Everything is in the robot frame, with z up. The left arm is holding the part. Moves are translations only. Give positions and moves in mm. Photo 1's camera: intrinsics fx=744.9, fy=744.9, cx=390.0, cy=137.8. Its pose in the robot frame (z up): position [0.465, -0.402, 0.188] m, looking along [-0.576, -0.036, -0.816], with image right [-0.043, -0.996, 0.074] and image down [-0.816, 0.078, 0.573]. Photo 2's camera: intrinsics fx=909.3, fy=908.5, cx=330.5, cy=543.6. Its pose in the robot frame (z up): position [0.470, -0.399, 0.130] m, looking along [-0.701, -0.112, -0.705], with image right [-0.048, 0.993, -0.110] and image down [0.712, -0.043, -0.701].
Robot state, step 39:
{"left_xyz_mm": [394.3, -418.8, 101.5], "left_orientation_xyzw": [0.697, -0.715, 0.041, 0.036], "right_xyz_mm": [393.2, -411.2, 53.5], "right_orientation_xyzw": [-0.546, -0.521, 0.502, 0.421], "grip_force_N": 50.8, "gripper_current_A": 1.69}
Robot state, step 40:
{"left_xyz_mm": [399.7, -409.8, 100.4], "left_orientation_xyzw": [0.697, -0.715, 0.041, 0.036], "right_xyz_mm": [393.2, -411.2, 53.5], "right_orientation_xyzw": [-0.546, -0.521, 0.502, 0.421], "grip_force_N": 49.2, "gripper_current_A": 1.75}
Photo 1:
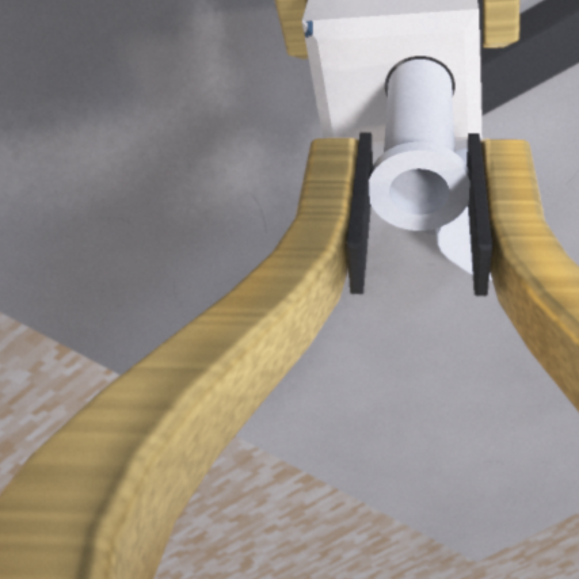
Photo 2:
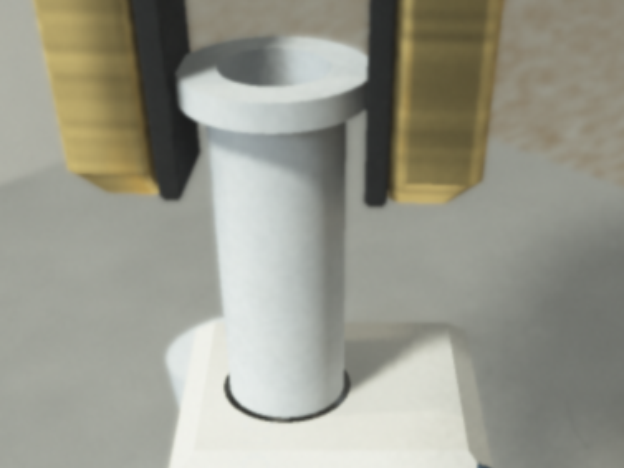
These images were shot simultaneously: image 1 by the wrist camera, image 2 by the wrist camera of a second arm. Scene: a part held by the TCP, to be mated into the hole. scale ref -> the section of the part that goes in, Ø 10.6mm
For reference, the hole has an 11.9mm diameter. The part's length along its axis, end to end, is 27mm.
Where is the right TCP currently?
[393.2, -411.2, 53.5]
